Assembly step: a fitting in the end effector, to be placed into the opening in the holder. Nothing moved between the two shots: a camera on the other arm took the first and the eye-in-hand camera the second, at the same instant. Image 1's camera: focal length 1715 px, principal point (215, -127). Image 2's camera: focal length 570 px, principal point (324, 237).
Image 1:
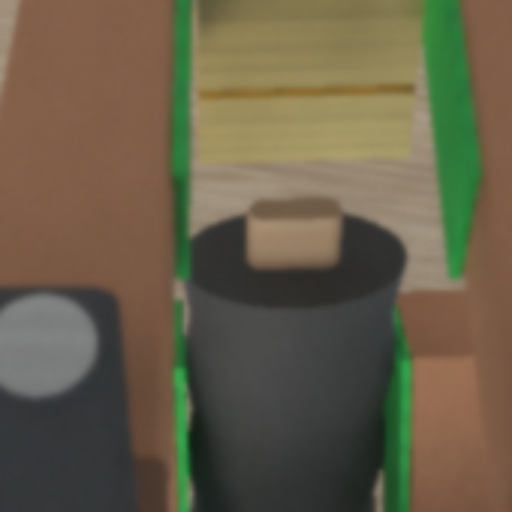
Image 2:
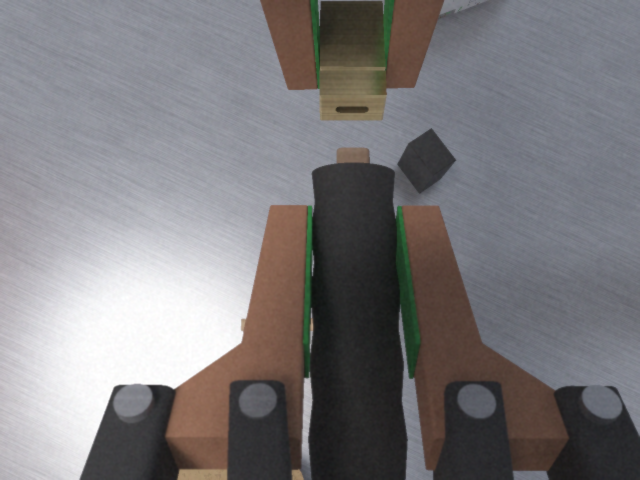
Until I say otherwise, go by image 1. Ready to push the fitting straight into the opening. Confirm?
Yes. It's lined up and straight, so push it straight in.

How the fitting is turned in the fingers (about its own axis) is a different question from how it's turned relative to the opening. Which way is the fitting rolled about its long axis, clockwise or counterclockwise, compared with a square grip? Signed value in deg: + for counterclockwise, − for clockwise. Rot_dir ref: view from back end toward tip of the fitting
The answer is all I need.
0.0
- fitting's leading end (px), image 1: (295, 209)
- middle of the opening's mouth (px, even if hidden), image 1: (299, 114)
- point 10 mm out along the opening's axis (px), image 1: (295, 218)
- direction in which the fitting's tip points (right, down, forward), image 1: [0.00, -0.77, -0.63]
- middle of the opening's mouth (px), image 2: (352, 109)
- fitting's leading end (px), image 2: (352, 150)
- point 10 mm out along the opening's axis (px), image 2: (352, 154)
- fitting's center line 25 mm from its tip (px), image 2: (355, 277)
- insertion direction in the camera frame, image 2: [0.00, -0.93, 0.38]
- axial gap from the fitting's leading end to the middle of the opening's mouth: 0.9 cm
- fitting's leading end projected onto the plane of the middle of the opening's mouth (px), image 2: (352, 109)
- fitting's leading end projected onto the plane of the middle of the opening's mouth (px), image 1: (299, 114)
